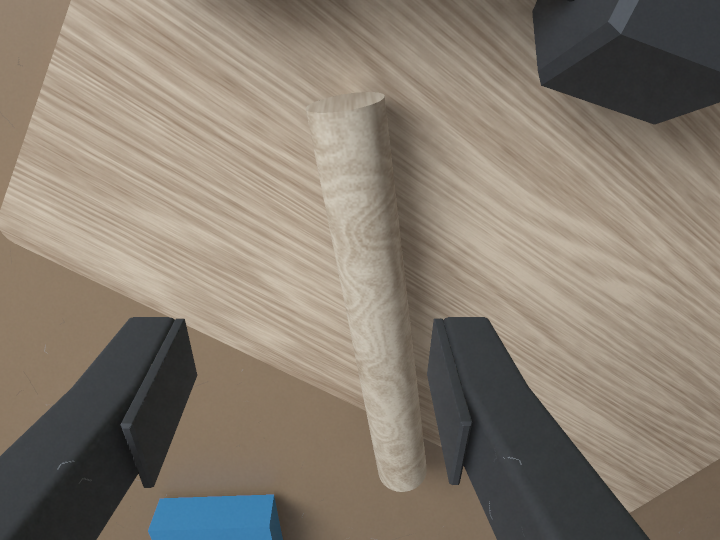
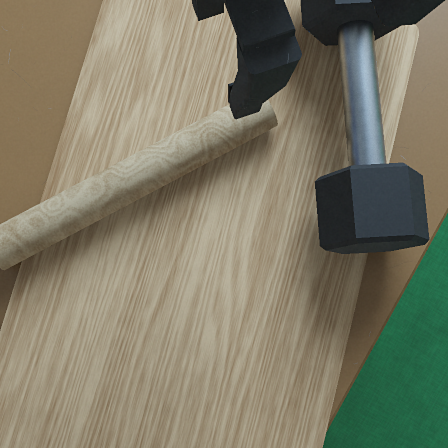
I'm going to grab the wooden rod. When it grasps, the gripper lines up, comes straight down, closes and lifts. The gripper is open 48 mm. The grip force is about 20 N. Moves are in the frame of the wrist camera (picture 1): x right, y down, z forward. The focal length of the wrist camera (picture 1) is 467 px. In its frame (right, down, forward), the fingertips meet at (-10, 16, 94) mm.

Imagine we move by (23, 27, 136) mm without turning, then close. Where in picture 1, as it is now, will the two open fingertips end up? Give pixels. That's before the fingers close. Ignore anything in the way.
(337, 356) and (434, 356)

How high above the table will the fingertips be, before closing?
9 mm

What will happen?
It's held firmly, and lifts cleanly.

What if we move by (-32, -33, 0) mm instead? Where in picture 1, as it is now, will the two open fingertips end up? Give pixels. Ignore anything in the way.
(34, 183) and (274, 185)

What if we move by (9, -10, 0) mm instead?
(236, 297) and (473, 298)

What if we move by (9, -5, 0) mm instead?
(238, 319) and (475, 319)
